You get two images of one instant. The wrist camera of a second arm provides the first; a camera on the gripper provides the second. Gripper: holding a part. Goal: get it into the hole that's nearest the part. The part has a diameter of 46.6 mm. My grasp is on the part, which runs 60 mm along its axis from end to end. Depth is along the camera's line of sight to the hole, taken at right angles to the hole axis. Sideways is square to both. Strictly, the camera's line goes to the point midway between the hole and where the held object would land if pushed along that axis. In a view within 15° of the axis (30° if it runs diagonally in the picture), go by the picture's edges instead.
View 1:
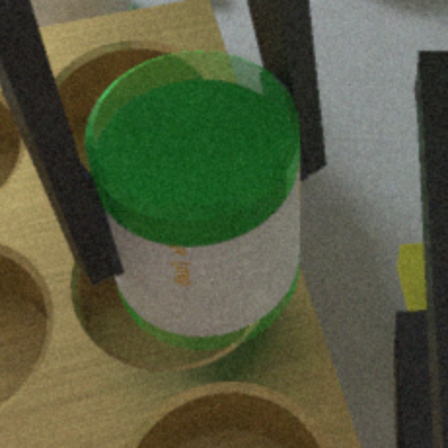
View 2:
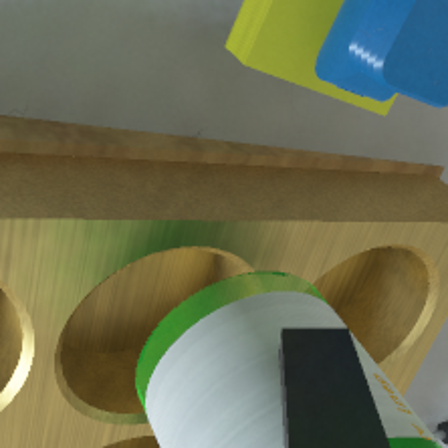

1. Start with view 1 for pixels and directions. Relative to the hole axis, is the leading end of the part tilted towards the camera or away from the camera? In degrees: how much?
towards, 2°
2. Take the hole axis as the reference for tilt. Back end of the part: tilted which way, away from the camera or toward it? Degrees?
Away from the camera, 2°
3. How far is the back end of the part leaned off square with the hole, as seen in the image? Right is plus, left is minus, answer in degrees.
-2°
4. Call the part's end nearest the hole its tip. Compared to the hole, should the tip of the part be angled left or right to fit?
Left.
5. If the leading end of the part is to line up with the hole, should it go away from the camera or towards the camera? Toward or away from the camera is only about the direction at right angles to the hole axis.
away
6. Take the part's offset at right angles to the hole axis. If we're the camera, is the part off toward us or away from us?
toward us
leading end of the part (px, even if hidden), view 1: (209, 268)
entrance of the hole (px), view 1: (172, 274)
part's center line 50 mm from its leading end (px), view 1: (195, 151)
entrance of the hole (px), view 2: (166, 343)
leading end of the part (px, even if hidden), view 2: (231, 349)
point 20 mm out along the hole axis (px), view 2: (200, 400)
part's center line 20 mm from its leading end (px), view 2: (269, 413)
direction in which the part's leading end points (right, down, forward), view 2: [-0.36, -0.62, 0.70]
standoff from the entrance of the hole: 14 mm
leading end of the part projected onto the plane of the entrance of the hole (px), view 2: (206, 313)
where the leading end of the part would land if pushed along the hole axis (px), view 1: (210, 294)
